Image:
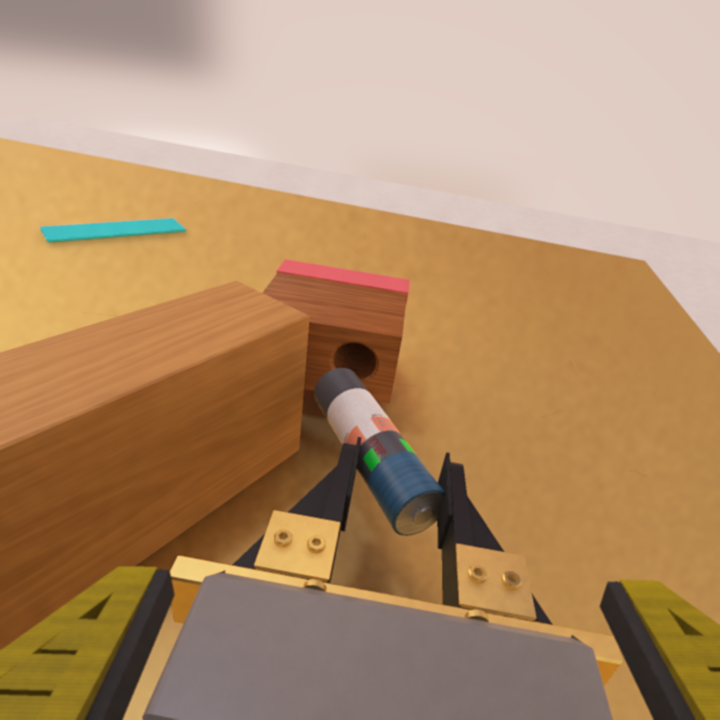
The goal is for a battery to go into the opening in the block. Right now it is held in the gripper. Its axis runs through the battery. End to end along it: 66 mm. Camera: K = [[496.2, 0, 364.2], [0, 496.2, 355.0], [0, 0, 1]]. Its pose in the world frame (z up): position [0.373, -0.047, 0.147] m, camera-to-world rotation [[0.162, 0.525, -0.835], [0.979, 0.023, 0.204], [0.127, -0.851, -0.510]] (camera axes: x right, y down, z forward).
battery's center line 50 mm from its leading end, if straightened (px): [308, 480]
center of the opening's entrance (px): [354, 363]
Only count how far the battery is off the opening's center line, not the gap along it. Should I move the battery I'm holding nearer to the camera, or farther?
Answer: I should move it farther.
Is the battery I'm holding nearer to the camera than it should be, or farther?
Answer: It's nearer than it should be.
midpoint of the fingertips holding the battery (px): [400, 461]
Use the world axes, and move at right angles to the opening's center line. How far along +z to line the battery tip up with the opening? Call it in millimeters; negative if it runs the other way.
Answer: -3.5
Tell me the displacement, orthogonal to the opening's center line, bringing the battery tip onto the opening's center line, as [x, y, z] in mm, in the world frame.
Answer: [1.1, 4.0, -3.5]
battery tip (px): [335, 387]
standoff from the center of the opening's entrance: 25.4 mm
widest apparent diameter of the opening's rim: 43 px
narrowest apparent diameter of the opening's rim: 37 px
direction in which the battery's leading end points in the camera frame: [-0.42, -0.51, 0.75]
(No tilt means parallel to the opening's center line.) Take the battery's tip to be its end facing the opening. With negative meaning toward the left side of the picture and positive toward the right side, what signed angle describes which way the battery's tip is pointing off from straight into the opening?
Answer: -31°
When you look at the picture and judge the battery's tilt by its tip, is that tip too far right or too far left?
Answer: The tip is too far left.
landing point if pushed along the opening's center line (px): [345, 354]
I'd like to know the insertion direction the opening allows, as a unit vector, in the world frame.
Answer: [-0.96, 0.28, 0.00]
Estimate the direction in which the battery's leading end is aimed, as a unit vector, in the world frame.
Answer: [-0.96, -0.27, 0.00]
